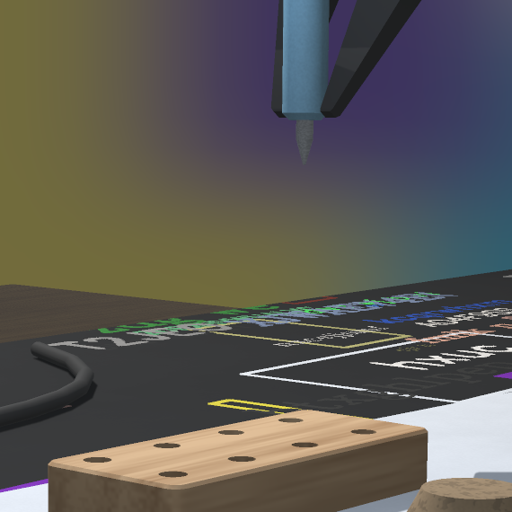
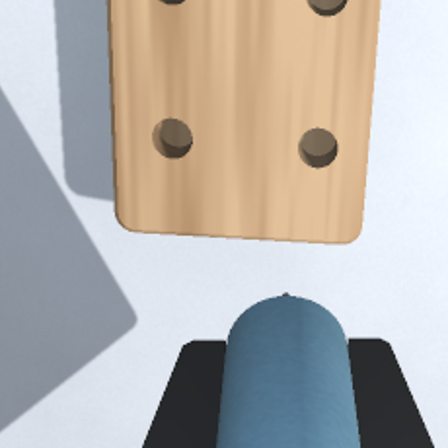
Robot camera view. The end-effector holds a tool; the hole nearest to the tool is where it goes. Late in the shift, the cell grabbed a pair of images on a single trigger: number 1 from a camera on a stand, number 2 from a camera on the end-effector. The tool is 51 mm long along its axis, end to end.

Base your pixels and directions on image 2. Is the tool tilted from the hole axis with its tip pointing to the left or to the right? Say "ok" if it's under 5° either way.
ok
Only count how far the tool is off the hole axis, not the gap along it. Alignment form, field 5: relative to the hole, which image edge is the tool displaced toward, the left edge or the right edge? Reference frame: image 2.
Left edge
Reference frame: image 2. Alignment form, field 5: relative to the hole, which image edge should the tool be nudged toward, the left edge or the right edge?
Right edge
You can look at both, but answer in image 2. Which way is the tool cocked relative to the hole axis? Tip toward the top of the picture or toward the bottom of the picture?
up
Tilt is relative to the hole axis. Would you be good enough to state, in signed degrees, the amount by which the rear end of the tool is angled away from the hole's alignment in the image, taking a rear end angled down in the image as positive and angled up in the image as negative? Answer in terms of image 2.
+2°
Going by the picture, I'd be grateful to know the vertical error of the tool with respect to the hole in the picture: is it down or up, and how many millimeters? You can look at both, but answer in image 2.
Up, 1.5 mm
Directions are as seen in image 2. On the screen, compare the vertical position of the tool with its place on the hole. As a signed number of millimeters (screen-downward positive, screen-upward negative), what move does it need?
+1.5 mm
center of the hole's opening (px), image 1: (290, 420)
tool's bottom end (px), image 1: (304, 164)
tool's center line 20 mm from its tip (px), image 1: (305, 95)
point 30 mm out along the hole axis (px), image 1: (292, 319)
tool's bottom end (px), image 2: (286, 295)
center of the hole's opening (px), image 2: (317, 148)
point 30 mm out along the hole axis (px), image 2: (319, 195)
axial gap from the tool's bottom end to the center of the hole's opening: 7.57 cm
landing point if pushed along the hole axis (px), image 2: (294, 140)
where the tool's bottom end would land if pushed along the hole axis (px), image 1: (300, 422)
